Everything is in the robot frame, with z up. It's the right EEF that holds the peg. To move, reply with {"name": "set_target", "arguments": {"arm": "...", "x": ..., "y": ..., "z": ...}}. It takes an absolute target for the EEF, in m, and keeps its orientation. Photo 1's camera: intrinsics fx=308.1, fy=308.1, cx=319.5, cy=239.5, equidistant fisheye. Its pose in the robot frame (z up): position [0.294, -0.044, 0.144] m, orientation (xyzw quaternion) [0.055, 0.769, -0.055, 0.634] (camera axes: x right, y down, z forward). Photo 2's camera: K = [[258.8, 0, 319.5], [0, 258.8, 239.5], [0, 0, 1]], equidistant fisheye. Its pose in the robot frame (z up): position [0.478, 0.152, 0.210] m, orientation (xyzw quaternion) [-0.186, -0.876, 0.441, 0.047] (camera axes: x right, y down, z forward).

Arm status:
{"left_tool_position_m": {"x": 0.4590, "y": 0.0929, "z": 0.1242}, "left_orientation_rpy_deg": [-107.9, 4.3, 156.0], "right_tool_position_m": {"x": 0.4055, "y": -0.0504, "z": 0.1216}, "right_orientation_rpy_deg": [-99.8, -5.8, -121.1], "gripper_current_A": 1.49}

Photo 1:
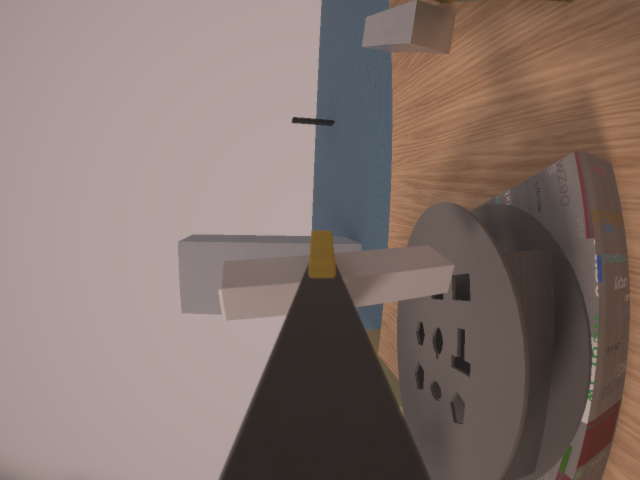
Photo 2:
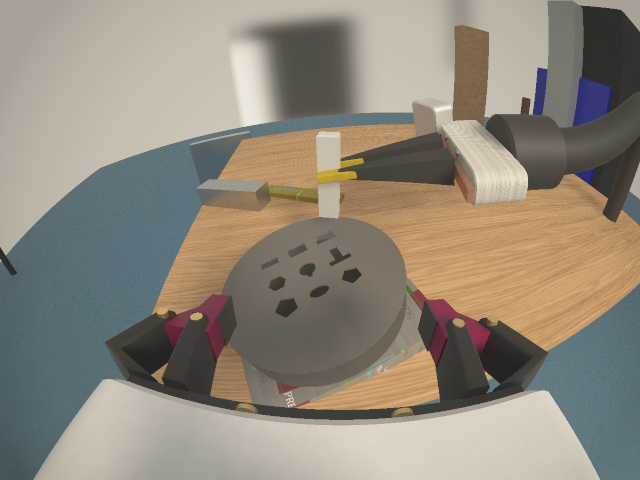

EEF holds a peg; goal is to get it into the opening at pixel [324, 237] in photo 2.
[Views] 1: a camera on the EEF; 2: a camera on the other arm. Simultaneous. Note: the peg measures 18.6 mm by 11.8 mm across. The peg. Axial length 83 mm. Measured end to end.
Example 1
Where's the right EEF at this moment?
{"x": 0.4055, "y": -0.0504, "z": 0.1216}
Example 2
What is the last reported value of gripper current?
1.49 A
